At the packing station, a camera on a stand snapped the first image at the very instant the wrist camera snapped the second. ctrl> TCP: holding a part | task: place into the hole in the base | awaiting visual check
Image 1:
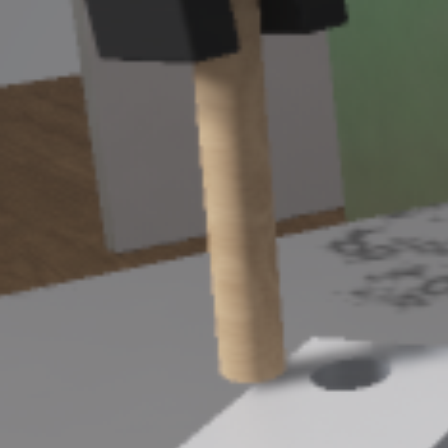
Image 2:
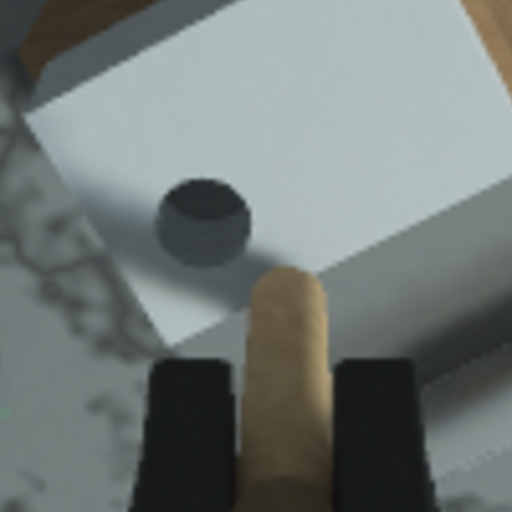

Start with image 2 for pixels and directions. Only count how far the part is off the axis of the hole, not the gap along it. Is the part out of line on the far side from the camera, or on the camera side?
On the far side from the camera, 9 mm.
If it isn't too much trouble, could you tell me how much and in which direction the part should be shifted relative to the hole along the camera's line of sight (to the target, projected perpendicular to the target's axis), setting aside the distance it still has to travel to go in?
9 mm toward the camera
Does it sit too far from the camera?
Yes.
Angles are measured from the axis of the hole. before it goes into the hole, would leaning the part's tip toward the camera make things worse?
no
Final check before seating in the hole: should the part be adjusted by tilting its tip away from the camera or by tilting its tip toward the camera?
It should be adjusted by tilting its tip 7° toward the camera.
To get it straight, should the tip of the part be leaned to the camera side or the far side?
Lean it 7° to the camera side.
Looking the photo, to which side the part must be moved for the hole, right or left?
Left
